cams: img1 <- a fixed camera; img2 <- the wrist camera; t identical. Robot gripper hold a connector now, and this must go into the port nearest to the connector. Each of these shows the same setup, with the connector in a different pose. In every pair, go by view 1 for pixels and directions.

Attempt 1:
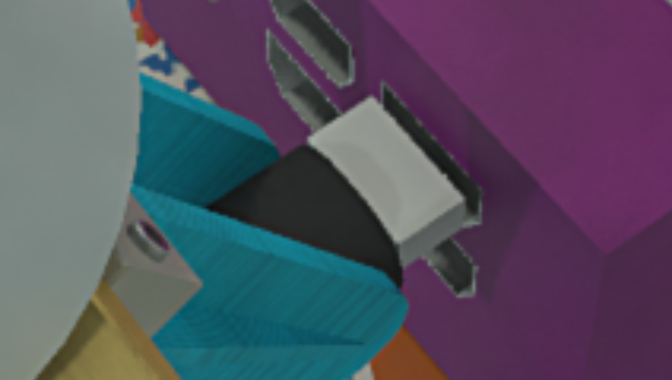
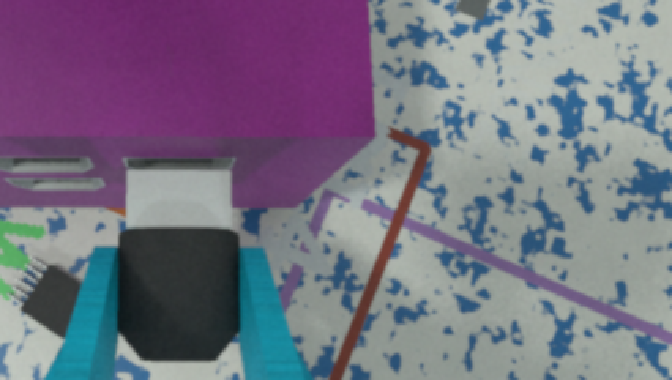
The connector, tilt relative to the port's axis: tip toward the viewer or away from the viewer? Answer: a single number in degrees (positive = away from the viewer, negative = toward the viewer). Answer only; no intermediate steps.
0

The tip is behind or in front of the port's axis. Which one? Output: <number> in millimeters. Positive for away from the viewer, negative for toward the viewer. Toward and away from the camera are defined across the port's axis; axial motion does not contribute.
0.0

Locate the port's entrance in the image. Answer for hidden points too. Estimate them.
(430,162)

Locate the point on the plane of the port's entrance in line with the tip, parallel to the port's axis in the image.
(430,162)

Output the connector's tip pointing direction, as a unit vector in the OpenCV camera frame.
[0.82, -0.51, 0.25]

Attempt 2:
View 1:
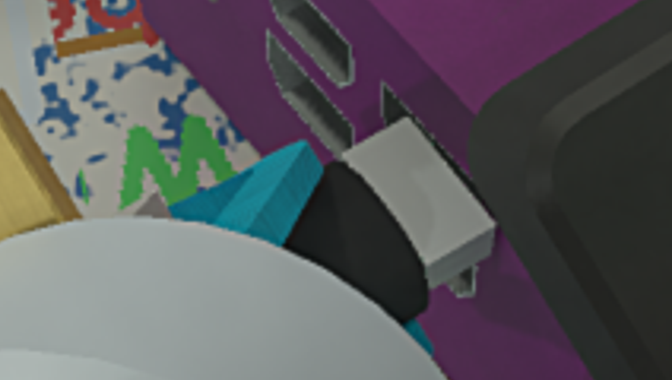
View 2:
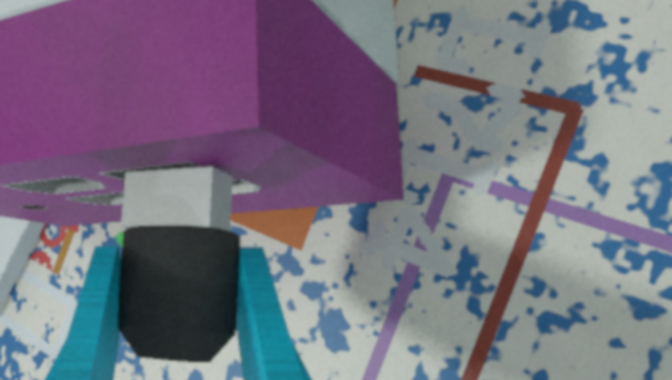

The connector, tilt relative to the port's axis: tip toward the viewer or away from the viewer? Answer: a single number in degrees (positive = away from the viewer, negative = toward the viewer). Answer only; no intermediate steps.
+1

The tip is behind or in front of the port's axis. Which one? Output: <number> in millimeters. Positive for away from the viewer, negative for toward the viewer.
-1.6

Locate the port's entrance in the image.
(430,162)

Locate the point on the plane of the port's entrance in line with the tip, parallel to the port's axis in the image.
(454,190)

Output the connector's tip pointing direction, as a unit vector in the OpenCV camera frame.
[0.85, -0.45, 0.27]
